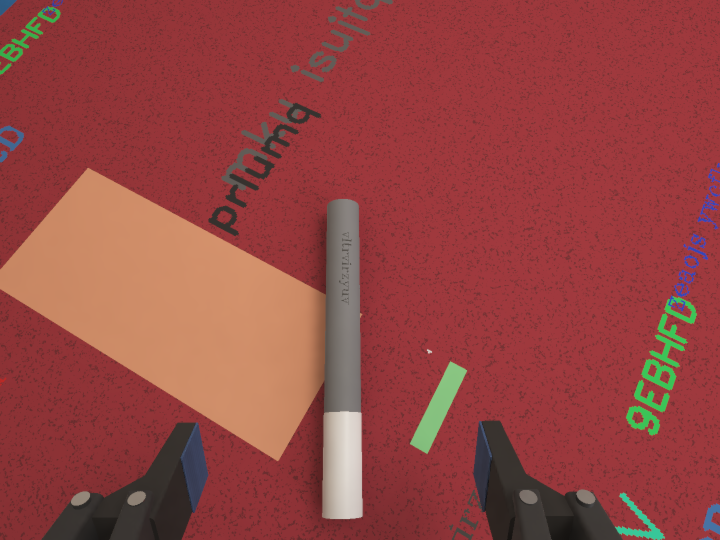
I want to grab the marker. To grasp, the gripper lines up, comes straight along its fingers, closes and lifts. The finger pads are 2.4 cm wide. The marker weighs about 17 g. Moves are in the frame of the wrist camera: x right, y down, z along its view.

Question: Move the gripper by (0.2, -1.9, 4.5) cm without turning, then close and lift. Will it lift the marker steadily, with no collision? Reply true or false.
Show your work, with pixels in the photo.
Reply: Open fingertips: (241, 368) and (456, 366)
Their height above the table: 1.6 cm
Way in: clear.
The fingers overlap it by 1.2 cm from their tips.
Width at the pads: 1.5 cm
Once gripped, the pads press on it head-on.
Weight: about 17 g
Center of mass: (342, 345)
The pads can hold that.
Answer: true

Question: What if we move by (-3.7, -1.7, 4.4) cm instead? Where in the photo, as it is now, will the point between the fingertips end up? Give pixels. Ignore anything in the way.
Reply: (257, 370)

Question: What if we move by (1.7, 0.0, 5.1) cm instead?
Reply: (382, 406)

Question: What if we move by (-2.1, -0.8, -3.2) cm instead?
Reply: (257, 463)

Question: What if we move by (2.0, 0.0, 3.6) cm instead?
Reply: (391, 416)

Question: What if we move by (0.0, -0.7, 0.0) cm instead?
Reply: (339, 427)

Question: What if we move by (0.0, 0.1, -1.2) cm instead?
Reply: (336, 464)
